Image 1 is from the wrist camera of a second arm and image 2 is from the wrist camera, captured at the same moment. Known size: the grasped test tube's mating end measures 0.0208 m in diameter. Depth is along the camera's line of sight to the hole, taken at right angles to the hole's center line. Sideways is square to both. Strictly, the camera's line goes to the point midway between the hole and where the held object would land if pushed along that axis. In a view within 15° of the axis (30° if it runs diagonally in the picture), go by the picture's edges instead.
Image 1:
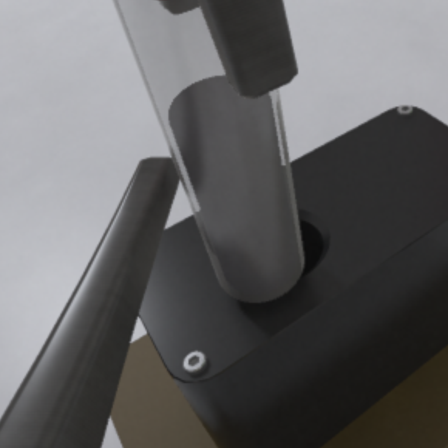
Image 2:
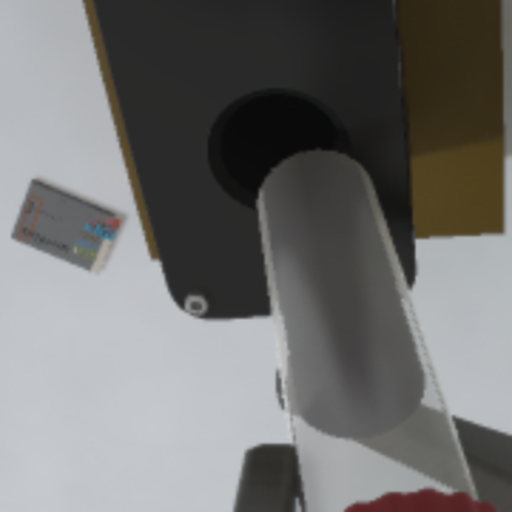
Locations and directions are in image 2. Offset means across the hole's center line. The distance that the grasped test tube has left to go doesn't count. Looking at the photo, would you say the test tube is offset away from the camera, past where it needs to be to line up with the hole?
Yes
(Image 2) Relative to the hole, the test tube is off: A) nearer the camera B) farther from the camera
B
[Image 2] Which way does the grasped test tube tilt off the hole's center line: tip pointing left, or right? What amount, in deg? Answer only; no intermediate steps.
Left, 10°
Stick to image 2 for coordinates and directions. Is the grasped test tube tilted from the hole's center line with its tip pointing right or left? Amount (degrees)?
Left, 10°
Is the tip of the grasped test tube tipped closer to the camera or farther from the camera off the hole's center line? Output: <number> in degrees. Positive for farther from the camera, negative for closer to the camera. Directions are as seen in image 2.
3
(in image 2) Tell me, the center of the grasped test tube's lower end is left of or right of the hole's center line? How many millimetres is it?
Right, 7.6 mm
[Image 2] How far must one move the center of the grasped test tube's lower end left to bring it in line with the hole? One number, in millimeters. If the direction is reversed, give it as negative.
7.6
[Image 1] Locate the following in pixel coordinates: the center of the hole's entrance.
(280, 244)
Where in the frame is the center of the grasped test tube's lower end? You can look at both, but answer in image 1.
(261, 265)
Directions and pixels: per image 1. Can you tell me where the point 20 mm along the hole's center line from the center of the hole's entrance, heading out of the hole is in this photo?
(263, 189)
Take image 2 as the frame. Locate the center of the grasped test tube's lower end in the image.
(315, 199)
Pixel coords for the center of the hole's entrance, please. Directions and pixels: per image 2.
(279, 153)
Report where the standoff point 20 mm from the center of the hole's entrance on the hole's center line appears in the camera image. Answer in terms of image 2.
(267, 212)
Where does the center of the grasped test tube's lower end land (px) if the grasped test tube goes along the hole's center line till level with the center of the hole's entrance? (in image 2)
(316, 189)
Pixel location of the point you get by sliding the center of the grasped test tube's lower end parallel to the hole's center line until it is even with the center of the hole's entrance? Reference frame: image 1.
(264, 274)
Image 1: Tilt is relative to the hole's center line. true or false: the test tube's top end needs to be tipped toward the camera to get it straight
false
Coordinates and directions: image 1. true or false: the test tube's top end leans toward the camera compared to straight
true
